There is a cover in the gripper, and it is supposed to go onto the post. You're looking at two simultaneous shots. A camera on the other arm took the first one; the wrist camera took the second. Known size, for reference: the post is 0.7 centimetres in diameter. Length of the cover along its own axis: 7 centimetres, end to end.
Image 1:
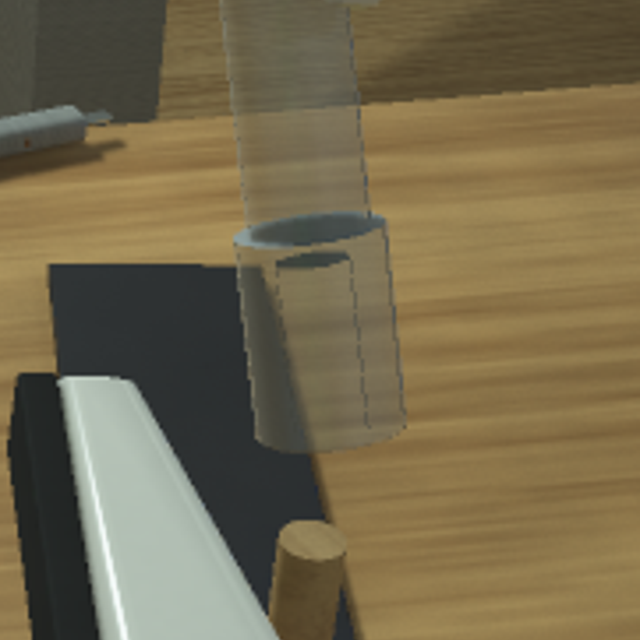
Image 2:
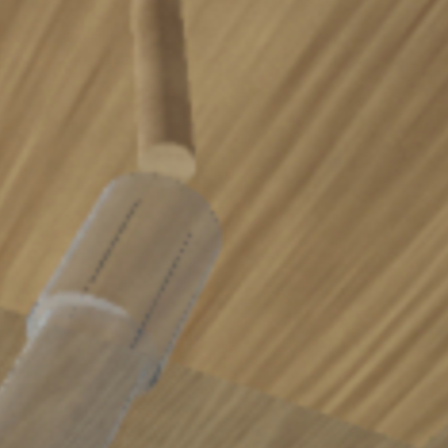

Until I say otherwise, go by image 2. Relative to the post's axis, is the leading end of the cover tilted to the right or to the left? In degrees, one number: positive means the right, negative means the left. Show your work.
Leading end at (160, 223)
30 mm back along its center line: (60, 406)
If it were straight, that would be at (167, 431)
The difference has a component of 105.8 px to the left
At about 10.06 px/mm, that's 105.8 / 10.06 = 10.5 mm
Its tail end leans asin(10.5 / 30) = 20° that way, so its leading end points to the right
Answer: 20
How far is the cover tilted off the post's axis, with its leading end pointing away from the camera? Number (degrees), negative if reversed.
4
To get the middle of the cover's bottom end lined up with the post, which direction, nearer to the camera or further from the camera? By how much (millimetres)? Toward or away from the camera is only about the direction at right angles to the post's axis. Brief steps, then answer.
Image 2: leading end at (160, 223), post at (167, 165)
Image 1: leading end at (331, 431), post at (312, 539)
Let g be the gap along the axis, d the offset away from image 2's camera, and s the offset to the right in image 2
s ≈ -1.1 mm
In image 2 it looks 6.6 mm out along the axis: 0.65 g + 0.76 d = 6.6
In image 1 it looks 11.3 mm out along the axis: 0.81 g - 0.46 d - 0.36 s = 11.3
Solving: g = 12.4 mm, d = -1.9 mm
Answer: 1.9 mm further
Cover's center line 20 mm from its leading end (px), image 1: (310, 242)
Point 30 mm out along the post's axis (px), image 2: (175, 350)
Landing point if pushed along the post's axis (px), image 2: (157, 154)
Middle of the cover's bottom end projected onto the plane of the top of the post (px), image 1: (317, 528)
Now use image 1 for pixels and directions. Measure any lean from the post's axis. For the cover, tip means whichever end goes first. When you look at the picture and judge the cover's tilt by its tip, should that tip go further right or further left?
The tip should go further left.
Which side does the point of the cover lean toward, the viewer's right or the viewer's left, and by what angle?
The viewer's right, 14°
